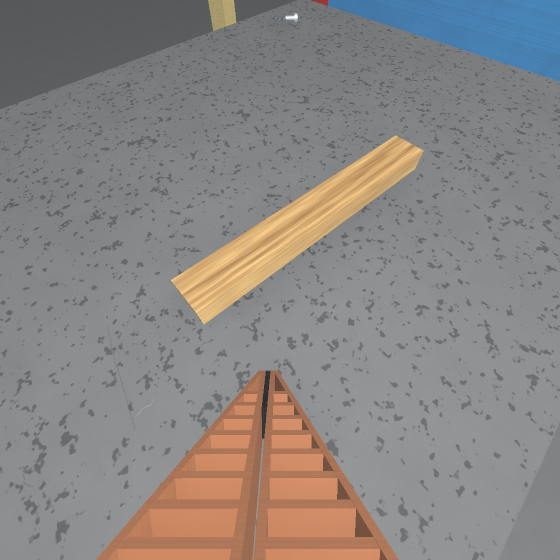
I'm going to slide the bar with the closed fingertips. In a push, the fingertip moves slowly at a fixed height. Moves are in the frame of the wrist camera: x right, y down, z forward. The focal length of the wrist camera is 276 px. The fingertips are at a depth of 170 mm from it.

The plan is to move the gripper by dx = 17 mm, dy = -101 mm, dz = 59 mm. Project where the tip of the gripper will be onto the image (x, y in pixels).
(291, 234)

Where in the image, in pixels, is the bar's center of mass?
(315, 214)

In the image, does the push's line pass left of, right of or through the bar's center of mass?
Left of it

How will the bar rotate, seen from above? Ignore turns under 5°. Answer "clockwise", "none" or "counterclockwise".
clockwise
